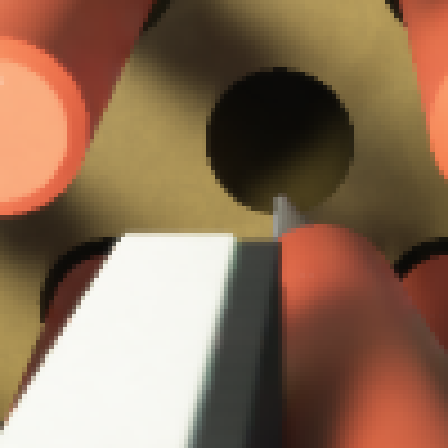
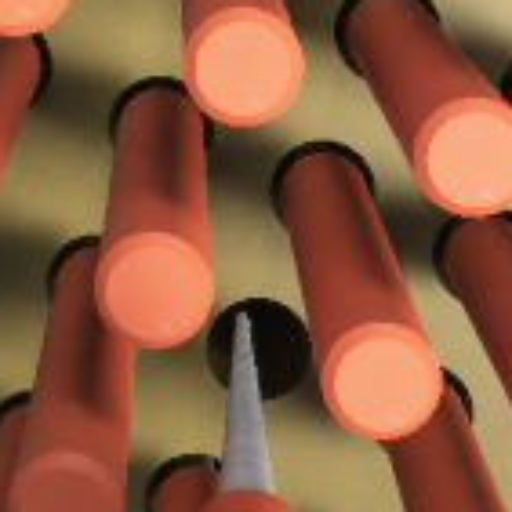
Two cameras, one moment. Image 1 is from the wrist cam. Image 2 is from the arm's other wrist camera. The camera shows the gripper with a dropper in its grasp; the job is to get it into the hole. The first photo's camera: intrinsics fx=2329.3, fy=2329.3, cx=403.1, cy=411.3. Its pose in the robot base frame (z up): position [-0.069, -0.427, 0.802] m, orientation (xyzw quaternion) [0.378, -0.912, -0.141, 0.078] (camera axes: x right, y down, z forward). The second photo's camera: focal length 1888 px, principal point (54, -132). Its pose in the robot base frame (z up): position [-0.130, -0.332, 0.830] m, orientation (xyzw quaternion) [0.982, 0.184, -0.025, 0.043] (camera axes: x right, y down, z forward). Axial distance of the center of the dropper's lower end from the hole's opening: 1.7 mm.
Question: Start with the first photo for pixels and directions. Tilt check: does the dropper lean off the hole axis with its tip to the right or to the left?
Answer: left

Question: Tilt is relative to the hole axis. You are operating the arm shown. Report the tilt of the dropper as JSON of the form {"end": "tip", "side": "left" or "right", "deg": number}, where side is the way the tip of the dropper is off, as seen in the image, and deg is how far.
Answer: {"end": "tip", "side": "left", "deg": 4}

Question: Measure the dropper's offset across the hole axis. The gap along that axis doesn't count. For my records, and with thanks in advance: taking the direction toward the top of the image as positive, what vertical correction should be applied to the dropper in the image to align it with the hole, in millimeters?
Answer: +4.7 mm

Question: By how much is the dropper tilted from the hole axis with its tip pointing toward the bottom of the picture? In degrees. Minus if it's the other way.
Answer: 6

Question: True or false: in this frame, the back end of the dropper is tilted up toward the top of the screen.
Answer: True
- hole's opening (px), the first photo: (280, 142)
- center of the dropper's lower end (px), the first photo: (281, 202)
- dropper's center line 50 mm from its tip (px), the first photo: (324, 309)
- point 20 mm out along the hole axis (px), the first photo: (275, 197)
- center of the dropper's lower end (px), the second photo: (242, 317)
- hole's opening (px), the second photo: (258, 349)
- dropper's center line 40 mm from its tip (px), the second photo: (246, 495)
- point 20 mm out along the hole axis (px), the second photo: (266, 410)
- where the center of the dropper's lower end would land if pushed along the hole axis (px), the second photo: (241, 313)
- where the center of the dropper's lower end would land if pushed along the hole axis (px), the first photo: (282, 198)

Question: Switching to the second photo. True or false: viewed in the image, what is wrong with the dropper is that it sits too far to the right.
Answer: False

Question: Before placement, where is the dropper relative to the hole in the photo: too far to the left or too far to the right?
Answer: It's too far to the left.
